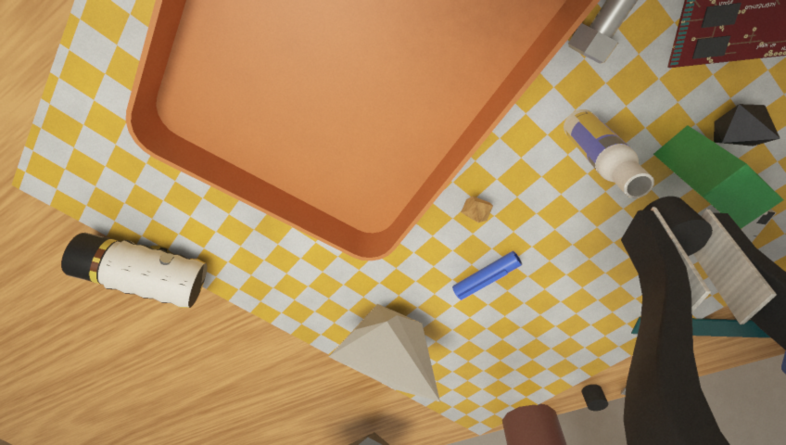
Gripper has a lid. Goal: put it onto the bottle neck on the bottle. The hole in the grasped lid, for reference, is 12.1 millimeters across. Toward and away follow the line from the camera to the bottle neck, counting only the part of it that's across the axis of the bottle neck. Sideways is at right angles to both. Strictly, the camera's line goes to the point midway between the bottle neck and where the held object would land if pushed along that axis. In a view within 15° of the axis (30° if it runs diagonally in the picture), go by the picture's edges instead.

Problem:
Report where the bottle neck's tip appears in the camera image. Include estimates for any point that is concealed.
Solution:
(639, 186)
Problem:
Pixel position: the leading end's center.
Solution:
(660, 215)
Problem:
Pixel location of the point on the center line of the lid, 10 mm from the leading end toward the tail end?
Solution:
(676, 231)
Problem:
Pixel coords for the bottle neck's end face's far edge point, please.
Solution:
(646, 194)
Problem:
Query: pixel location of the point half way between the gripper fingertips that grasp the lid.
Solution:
(670, 223)
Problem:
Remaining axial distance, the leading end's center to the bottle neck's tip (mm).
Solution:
21 mm
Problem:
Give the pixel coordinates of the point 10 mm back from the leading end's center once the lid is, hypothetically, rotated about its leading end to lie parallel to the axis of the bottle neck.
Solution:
(675, 230)
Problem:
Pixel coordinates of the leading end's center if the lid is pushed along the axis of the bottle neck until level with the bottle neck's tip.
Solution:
(634, 187)
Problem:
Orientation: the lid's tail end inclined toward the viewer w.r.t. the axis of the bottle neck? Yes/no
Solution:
no
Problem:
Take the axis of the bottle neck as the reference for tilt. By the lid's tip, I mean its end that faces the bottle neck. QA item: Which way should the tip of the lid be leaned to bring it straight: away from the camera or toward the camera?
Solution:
The tip should be leaned 4° away from the camera.
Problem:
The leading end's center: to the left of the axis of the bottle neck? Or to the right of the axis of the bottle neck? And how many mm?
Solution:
1 mm left
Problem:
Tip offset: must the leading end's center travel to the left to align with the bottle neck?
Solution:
no
